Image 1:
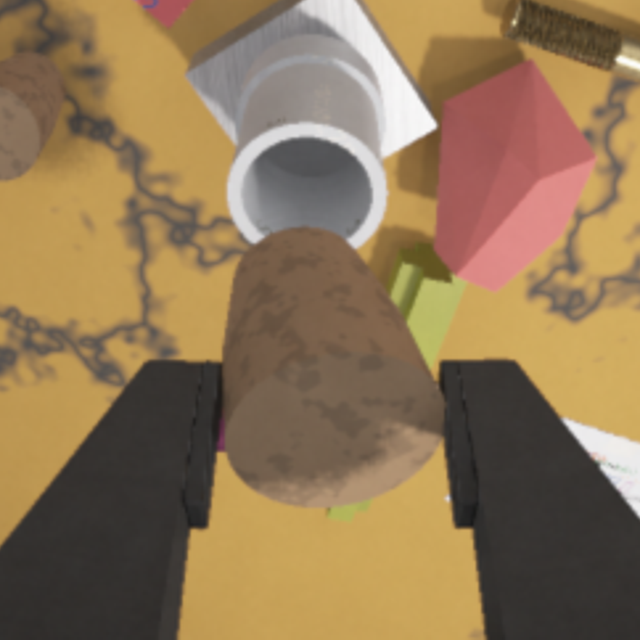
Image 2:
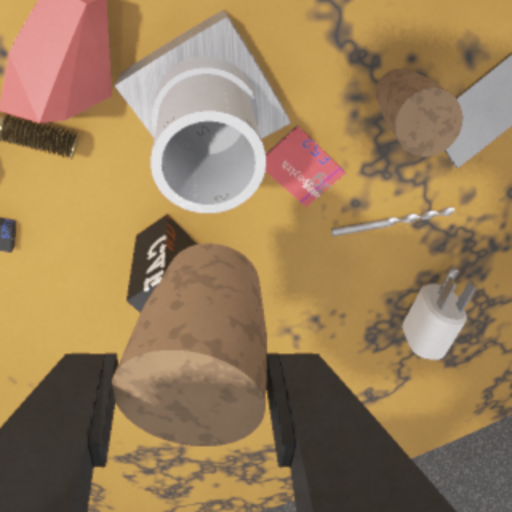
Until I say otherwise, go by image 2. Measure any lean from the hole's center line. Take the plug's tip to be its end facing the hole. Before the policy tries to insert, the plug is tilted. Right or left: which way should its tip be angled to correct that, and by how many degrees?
Left, 9 degrees
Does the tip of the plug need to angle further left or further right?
Further left
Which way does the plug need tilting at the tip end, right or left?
Left
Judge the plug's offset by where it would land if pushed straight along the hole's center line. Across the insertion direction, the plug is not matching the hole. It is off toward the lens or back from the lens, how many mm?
Back from the lens, 7.4 mm.
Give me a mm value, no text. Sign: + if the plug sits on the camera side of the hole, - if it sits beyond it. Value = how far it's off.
-7.4
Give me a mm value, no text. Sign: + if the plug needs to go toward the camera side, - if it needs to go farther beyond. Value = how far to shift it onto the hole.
7.4
